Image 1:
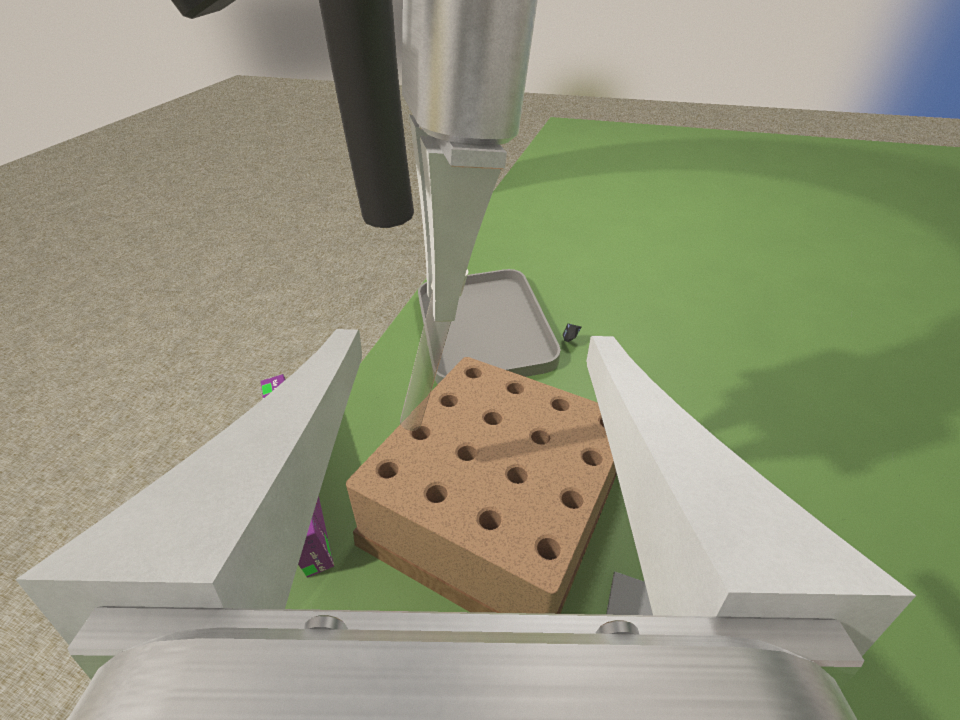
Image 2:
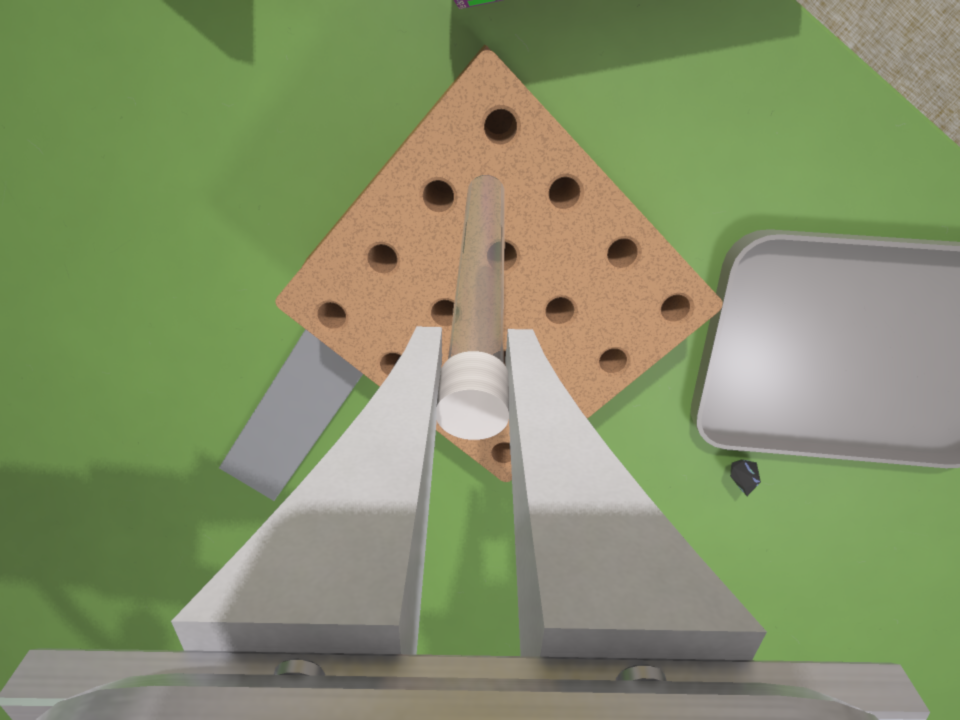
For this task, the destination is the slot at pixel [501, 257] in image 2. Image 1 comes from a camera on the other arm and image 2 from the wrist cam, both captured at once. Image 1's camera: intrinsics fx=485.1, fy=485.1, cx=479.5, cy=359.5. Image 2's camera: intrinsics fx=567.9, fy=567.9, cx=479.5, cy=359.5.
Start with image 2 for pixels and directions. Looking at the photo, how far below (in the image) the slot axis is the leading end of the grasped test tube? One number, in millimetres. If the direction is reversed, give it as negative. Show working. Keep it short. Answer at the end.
Tip at x=486, y=191, slot at x=501, y=257
Gap along the axis ≈ 43.8 mm
Pushed straight in, it lands at x=486, y=172
Its miss has a component of 84.6 px toward the top of the picture
Scale that way ≈ 2.32 px/mm
Offset = 84.6 / 2.32 = 36.5 mm
=> -36.5
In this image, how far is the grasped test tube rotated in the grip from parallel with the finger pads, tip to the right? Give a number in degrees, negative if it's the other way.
2
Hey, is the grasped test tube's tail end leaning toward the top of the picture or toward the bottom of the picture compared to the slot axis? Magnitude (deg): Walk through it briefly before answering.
Tip at x=486, y=191
50 mm back along its center line: x=481, y=270
If it were straight, that would be at x=486, y=225
The difference has a component of 46.7 px toward the bottom of the picture
At about 3.52 px/mm, that's 46.7 / 3.52 = 13.3 mm
Its tail end leans asin(13.3 / 50) = 15° that way, so its tip points toward the top of the picture
=> 15° down
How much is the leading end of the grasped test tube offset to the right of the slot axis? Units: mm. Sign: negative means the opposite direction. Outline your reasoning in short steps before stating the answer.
Tip at x=486, y=191, slot at x=501, y=257
Gap along the axis ≈ 43.8 mm
Pushed straight in, it lands at x=486, y=172
Its miss has a component of 16.7 px to the left
Scale that way ≈ 2.3 px/mm
Offset = 16.7 / 2.3 = 7.3 mm
=> -7.3
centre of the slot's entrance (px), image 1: x=467, y=451
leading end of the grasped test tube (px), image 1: x=410, y=423
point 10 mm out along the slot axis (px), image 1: x=467, y=441
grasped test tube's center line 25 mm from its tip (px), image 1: x=418, y=393
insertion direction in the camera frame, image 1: [-0.01, 0.78, 0.62]
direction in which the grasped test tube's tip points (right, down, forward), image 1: [-0.27, 0.78, 0.57]
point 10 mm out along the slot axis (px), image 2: x=502, y=263
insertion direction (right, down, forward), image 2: [0.01, -0.45, 0.89]
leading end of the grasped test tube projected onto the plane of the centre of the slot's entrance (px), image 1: x=415, y=470
